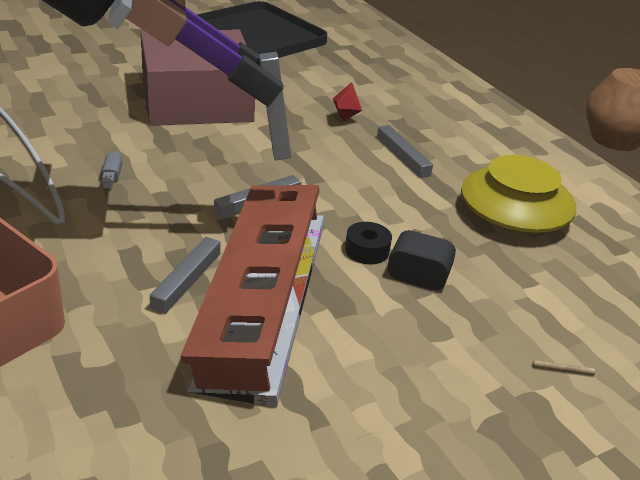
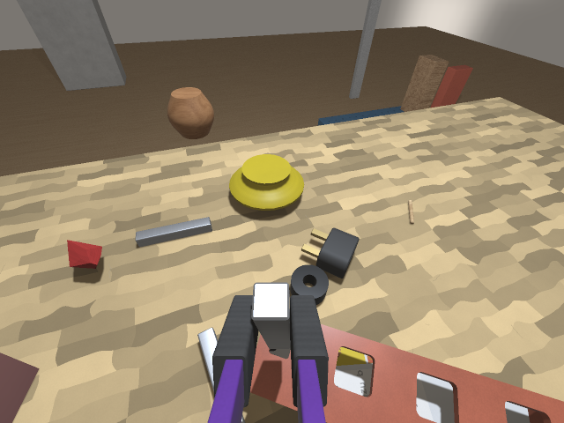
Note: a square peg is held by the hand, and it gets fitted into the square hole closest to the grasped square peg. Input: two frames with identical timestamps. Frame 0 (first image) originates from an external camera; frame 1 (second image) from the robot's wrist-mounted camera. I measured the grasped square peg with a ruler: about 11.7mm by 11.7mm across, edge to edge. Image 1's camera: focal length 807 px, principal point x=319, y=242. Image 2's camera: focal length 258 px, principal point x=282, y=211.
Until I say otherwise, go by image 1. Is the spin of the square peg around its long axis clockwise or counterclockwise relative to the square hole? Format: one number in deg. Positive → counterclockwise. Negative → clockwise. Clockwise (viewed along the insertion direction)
17
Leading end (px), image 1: x=282, y=155
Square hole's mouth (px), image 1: x=287, y=196
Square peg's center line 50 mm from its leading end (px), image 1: x=272, y=87
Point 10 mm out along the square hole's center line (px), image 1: x=286, y=183
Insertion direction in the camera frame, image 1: [0.10, 0.82, 0.56]
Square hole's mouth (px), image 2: x=281, y=345
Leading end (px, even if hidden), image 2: x=279, y=336
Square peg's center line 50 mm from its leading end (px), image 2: x=274, y=315
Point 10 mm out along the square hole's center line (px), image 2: x=280, y=342
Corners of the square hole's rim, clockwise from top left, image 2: x=274, y=331, x=293, y=337, x=287, y=359, x=268, y=352
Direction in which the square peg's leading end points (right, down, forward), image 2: [0.03, 0.56, 0.83]
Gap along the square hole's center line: 32.1 mm
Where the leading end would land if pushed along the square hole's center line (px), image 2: x=281, y=345
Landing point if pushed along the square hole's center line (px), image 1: x=287, y=196
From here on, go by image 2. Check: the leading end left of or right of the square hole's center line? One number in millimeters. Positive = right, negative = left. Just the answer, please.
0.2
